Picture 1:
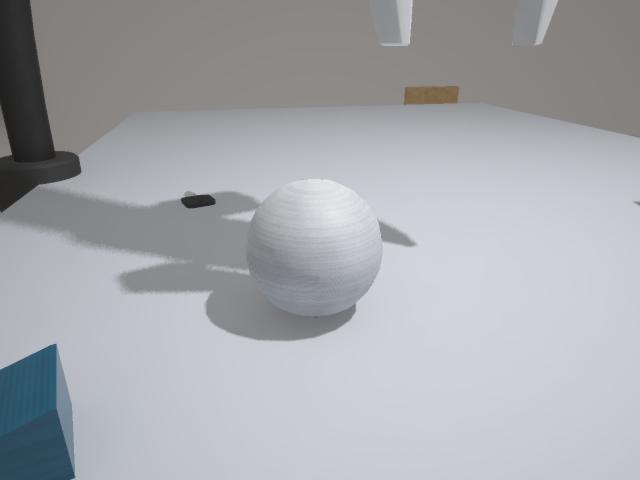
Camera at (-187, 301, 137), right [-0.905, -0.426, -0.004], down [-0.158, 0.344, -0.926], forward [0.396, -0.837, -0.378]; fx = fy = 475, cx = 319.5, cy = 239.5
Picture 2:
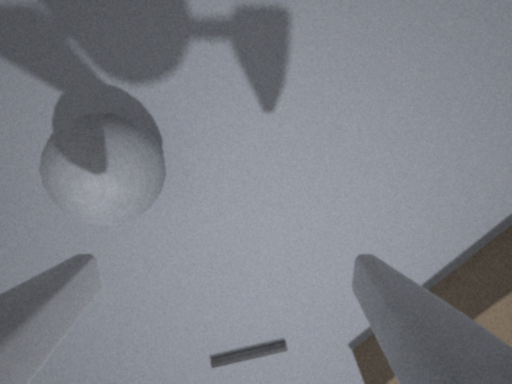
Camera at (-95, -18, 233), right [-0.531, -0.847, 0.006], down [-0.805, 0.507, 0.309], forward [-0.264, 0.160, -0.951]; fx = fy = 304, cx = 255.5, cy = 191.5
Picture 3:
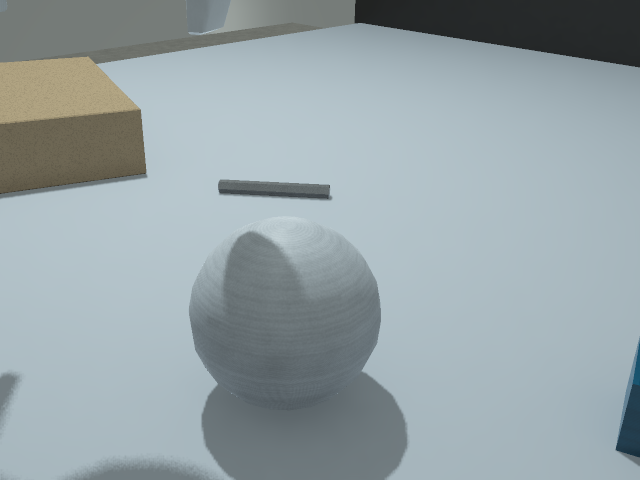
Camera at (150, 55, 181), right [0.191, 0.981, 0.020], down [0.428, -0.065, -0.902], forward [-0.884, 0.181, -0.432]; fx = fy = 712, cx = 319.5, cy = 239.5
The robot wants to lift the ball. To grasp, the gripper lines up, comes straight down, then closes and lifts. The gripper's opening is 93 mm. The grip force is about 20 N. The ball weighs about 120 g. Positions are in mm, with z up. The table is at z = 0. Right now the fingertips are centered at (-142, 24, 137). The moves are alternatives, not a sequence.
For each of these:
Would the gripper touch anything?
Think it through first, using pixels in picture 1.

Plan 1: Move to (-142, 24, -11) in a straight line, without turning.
Path of the gripper's tip: (466, 45) to (440, 293)
Height above the table: 137 mm to -11 mm
After 90 mm, a finger hits the ball at (372, 218).
Answer: Yes

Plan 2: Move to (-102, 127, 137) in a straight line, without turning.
Path of the gripper's tip: (466, 45) to (312, 46)
Height above the table: 137 mm to 137 mm
Nothing is in the way.
Answer: No
